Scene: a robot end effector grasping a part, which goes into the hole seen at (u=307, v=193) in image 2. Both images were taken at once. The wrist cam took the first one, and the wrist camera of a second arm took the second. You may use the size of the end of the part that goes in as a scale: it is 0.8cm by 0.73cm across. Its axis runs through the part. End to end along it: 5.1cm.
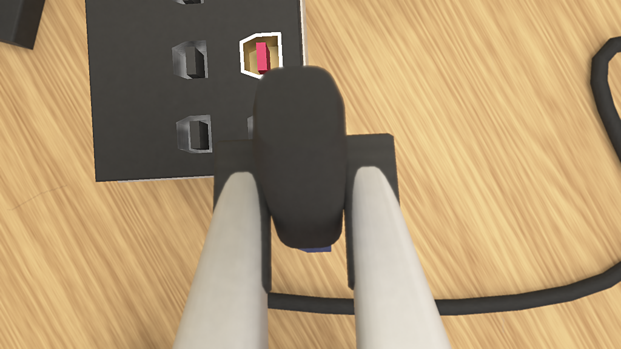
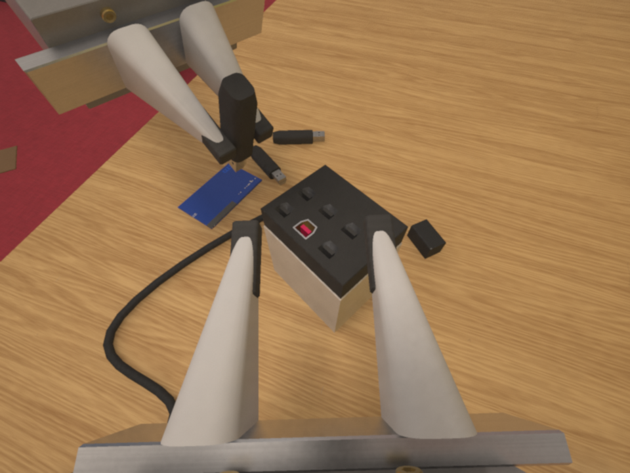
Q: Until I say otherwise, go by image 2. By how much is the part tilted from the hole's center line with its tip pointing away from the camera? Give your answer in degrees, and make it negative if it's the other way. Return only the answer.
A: 18.7
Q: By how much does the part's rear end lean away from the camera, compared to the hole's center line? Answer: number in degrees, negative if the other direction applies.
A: -18.7
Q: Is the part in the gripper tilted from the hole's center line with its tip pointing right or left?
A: Left
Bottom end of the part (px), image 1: [311, 232]
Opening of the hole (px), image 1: [194, 134]
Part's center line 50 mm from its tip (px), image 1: [297, 110]
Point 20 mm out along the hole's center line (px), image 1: [172, 128]
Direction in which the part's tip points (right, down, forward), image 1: [0.03, 0.36, 0.93]
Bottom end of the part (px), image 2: [236, 162]
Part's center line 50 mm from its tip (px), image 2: [238, 89]
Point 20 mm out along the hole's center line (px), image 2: [306, 167]
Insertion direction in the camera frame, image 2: [0.00, 0.54, 0.84]
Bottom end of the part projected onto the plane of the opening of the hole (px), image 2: [246, 196]
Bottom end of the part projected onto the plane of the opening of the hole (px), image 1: [313, 220]
